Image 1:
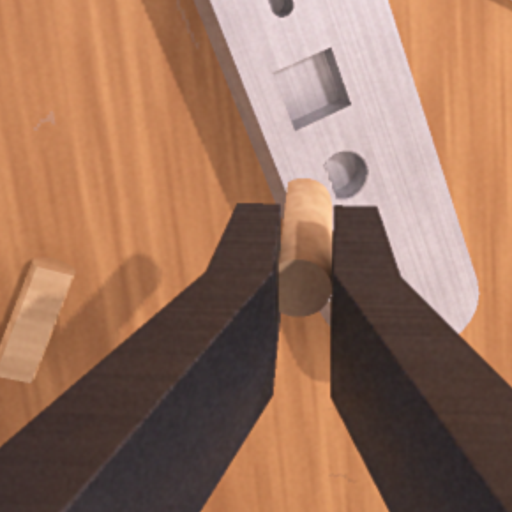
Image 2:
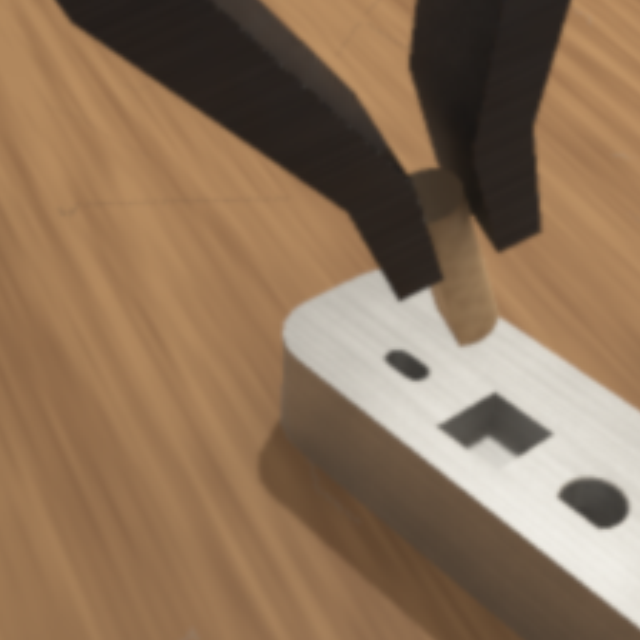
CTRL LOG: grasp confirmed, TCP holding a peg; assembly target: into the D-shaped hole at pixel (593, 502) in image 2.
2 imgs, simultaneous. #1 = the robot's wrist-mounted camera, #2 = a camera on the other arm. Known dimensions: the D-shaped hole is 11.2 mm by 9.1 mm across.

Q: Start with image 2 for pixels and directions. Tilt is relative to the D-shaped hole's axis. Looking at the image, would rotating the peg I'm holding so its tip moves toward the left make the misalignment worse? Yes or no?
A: No
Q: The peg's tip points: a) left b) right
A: b
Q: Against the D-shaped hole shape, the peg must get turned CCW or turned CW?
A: CCW
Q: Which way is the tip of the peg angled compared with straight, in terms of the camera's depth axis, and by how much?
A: Away from the camera, 18°
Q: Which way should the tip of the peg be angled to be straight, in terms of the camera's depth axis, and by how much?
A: Toward the camera, 18°
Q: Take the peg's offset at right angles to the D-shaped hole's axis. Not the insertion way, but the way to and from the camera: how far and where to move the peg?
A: 4.5 mm farther from the camera
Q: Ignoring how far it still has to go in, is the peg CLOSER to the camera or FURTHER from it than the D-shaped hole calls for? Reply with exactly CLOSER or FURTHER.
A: CLOSER
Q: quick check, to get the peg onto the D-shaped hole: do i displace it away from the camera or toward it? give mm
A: away from the camera, 4.5 mm
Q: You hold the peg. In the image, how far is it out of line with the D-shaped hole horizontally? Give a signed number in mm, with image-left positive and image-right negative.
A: +23.0 mm
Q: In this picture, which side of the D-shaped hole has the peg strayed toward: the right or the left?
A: It has strayed toward the left.
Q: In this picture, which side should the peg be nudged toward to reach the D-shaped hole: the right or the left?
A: It should be nudged toward the right.
